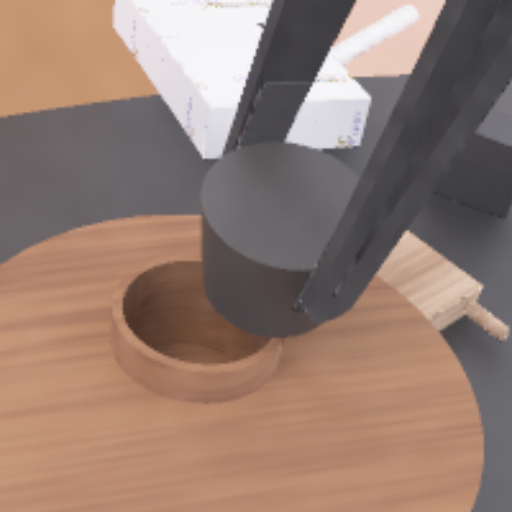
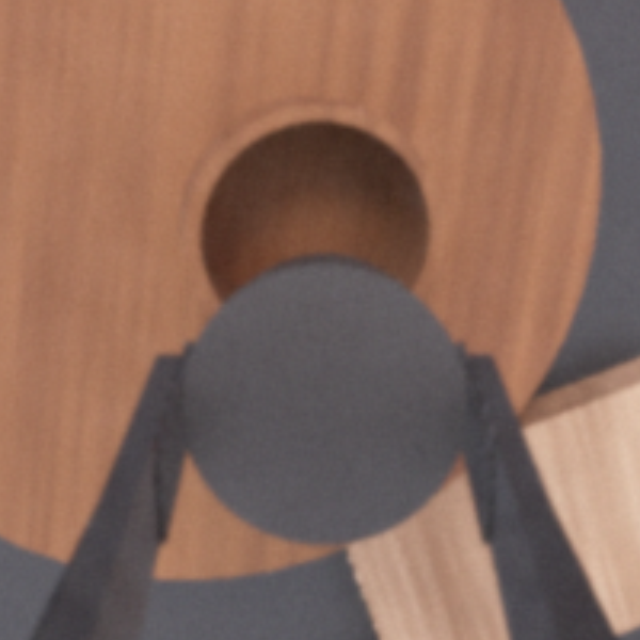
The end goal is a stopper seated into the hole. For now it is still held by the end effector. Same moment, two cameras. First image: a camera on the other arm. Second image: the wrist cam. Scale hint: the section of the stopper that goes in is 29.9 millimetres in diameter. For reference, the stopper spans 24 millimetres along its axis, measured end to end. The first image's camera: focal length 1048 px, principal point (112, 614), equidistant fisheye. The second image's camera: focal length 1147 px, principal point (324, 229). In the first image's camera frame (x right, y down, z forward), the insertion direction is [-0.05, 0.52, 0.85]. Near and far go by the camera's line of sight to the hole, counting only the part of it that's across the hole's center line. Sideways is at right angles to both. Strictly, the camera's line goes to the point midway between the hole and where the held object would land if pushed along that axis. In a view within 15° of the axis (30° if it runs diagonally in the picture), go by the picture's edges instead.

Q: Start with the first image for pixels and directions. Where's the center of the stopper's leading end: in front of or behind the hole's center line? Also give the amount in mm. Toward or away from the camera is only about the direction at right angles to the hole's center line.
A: behind, 8.6 mm
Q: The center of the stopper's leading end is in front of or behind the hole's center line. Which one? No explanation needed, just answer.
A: behind
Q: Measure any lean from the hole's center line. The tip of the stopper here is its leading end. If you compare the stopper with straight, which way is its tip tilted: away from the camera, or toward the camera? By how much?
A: Away from the camera, 11.9 degrees
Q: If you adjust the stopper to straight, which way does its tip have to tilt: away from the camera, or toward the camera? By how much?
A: Toward the camera, 11.9 degrees
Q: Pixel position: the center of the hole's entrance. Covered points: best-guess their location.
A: (199, 309)
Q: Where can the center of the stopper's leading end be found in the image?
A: (270, 281)
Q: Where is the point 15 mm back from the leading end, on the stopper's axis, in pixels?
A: (281, 233)
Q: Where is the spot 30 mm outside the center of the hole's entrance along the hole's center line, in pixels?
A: (219, 186)
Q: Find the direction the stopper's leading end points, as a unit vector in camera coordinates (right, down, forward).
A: [-0.01, 0.33, 0.94]
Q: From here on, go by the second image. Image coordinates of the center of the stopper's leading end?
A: (324, 356)
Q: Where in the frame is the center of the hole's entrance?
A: (317, 236)
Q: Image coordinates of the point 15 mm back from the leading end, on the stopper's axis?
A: (324, 386)
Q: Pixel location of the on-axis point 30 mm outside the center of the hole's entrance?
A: (365, 303)
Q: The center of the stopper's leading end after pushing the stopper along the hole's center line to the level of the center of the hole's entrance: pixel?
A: (319, 348)
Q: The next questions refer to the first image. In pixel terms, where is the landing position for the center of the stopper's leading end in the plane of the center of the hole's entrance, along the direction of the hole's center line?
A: (268, 294)
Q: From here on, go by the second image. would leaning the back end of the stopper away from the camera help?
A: yes
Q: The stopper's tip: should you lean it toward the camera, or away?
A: toward
